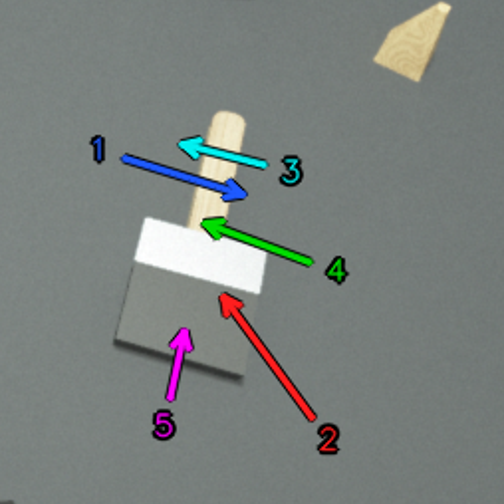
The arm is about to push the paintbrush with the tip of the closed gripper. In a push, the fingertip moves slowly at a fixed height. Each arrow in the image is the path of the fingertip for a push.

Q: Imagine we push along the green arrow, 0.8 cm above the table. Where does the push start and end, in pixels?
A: From (309, 262) to (205, 223)

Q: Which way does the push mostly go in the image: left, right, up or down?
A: left

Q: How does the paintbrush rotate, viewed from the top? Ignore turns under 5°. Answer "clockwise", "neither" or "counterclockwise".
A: counterclockwise
